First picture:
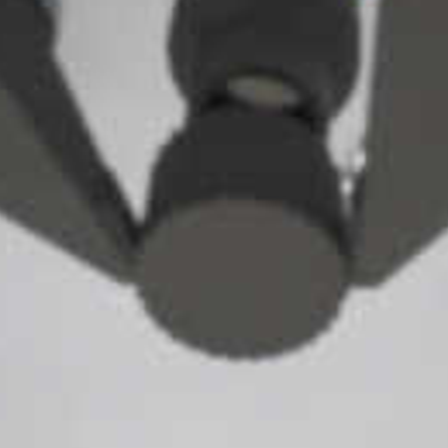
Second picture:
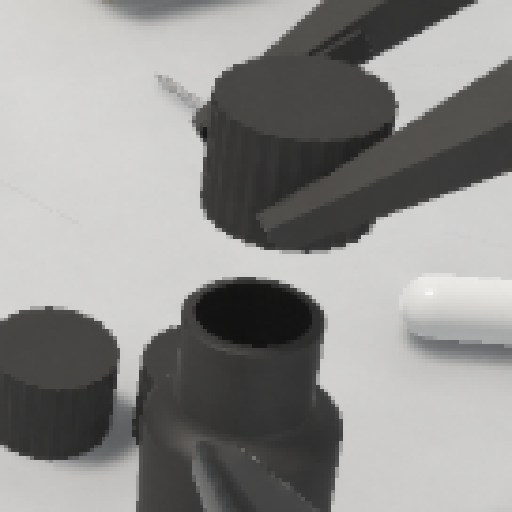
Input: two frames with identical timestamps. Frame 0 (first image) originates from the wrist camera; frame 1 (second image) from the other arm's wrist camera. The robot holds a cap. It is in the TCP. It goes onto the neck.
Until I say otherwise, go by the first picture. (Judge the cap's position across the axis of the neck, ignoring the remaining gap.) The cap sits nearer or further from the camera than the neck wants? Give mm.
Nearer, 4 mm.
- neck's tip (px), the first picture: (256,134)
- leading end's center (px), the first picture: (246,194)
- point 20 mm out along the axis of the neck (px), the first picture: (249,210)
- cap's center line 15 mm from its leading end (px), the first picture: (242,259)
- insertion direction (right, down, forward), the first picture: [0.02, -0.80, 0.60]
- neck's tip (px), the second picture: (253,313)
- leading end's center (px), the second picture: (287,205)
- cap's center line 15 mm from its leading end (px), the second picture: (299,127)
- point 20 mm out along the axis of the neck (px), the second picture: (263,215)
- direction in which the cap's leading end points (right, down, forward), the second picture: [0.02, 0.79, 0.62]
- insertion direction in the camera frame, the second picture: [0.04, 0.80, 0.59]
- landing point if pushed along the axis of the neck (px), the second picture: (275,310)
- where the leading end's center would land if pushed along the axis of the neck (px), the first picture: (255,112)
